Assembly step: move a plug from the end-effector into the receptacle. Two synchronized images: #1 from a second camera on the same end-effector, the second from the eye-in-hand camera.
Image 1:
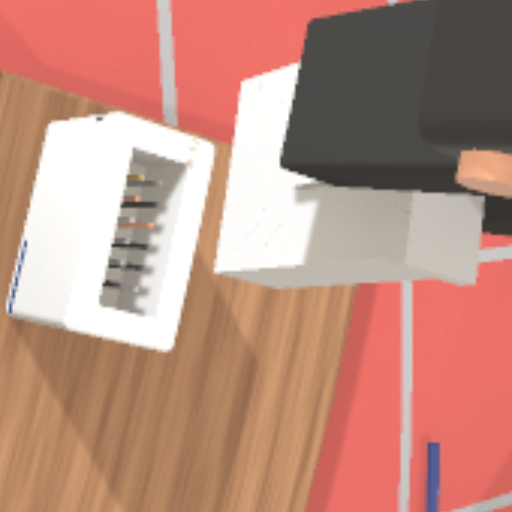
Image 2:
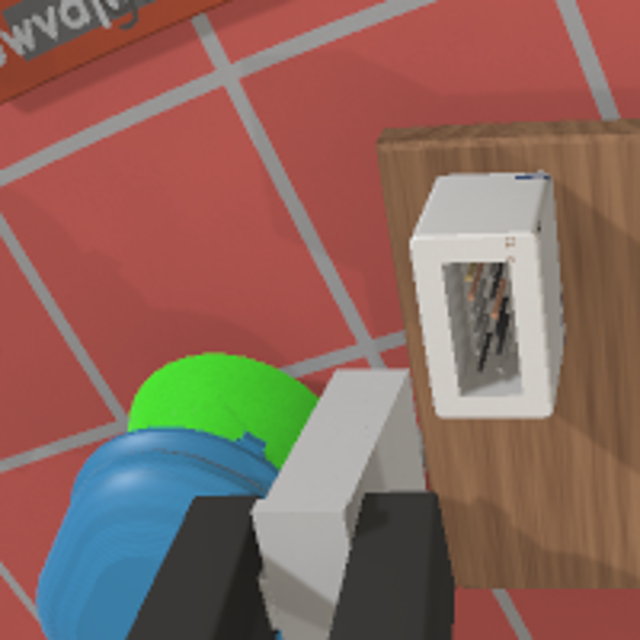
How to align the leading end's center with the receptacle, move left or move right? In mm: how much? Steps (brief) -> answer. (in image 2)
Leading end at (385, 448), receptacle at (483, 331)
Gap along the axis ≈ 33.2 mm
Pushed straight in, it lands at (434, 304)
Its miss has a component of 54.6 px left
Scale that way ≈ 7.22 px/mm
Offset = 54.6 / 7.22 = 7.6 mm
Answer: right, 7.6 mm
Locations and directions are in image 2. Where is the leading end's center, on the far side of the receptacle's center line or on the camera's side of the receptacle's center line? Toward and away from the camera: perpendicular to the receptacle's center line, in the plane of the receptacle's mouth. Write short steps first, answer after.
Image 2: leading end at (385, 448), receptacle at (483, 331)
Image 1: leading end at (258, 185), receptacle at (144, 233)
Let g be the gap along the axis, d the offset away from image 2's camera, and s the offset to the right in image 2
s ≈ -7.6 mm
In image 2 it looks 16.0 mm out along the axis: 0.54 g + 0.84 d + 0.03 s = 16.0
In image 1 it looks 12.1 mm out along the axis: 0.5 g - 0.46 d + 0.73 s = 12.1
Solving: g = 33.3 mm, d = -2.1 mm
Answer: camera's side
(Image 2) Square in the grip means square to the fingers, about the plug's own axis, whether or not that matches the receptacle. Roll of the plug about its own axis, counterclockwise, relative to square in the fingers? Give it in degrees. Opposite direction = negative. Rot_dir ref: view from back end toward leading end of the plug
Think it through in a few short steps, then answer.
Across its leading end, its midline runs from (350, 448) to (421, 448)
Square in the fingers, that would run from (350, 448) to (421, 448)
So it's rolled about 0°
Answer: 0
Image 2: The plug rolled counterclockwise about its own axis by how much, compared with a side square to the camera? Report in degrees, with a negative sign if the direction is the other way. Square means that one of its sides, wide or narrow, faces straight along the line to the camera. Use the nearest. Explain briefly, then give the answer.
Across its leading end, its midline runs from (350, 448) to (421, 448)
Square to the camera, that would run from (352, 434) to (419, 463)
So it's rolled about 28° counterclockwise
Answer: 28
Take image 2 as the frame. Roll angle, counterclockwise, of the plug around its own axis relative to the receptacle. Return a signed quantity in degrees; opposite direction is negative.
0
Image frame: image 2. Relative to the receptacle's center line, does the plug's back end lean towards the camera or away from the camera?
towards
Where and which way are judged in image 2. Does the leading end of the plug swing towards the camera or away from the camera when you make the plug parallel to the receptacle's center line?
towards
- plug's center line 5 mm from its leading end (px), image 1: (286, 179)
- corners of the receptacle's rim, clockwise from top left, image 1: (133, 147), (189, 164), (155, 319), (97, 305)
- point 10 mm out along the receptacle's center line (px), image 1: (184, 235)
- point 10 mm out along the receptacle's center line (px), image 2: (472, 370)
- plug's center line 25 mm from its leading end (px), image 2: (329, 580)
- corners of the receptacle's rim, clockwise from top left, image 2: (441, 263), (509, 261), (523, 395), (459, 396)
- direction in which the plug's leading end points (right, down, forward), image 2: [0.09, -0.54, 0.84]
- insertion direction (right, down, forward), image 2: [0.07, -0.62, 0.78]
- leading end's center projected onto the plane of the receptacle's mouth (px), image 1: (112, 189)
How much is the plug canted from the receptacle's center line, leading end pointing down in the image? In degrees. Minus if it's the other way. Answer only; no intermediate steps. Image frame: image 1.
5
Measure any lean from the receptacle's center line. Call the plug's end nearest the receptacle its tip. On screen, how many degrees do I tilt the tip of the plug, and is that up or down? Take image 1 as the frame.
5°, up
